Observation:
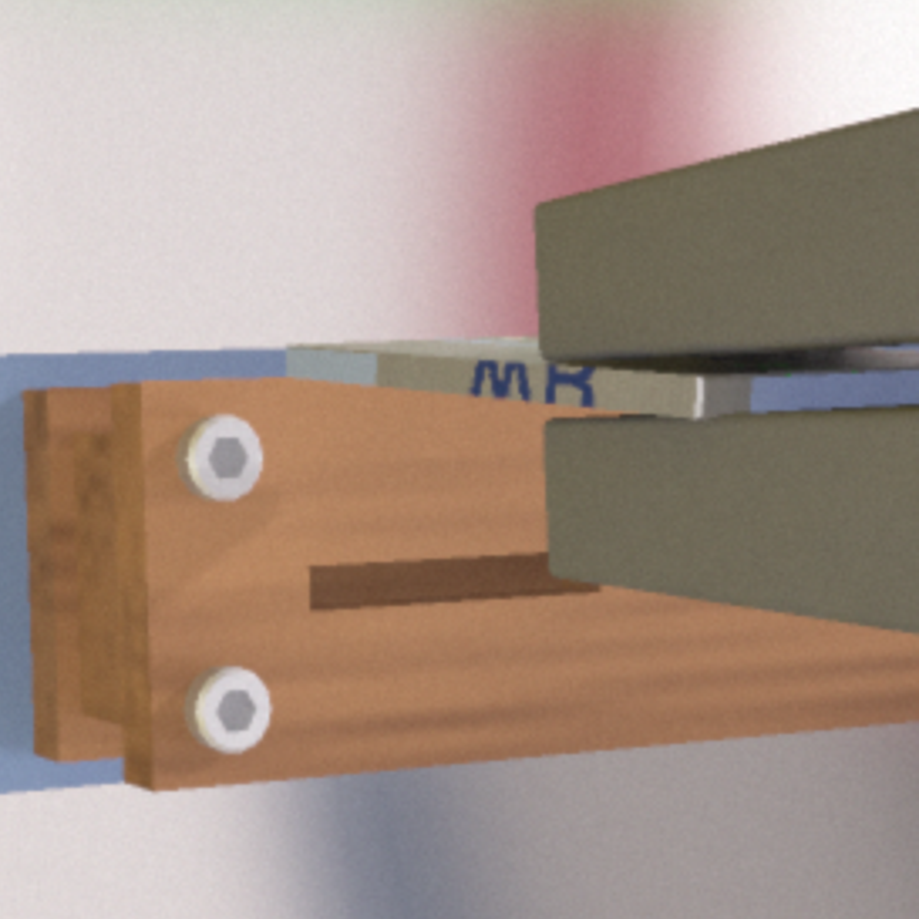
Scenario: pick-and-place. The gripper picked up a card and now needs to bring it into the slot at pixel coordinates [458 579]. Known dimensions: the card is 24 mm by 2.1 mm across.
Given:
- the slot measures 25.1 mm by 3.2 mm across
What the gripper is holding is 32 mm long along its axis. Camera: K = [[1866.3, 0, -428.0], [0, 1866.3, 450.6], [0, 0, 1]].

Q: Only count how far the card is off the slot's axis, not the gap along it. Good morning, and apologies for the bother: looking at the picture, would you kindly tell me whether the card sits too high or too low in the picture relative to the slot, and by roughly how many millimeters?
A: Too high, by 15.7 mm

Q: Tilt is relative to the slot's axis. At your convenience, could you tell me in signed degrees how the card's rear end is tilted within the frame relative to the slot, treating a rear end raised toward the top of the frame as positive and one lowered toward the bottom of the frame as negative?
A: -6°

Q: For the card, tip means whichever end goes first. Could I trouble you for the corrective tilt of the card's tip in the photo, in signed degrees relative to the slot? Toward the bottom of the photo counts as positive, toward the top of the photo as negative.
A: +6°

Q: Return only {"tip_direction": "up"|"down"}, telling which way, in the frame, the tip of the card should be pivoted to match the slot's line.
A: {"tip_direction": "down"}

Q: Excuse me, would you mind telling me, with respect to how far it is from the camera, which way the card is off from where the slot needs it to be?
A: Too near the camera
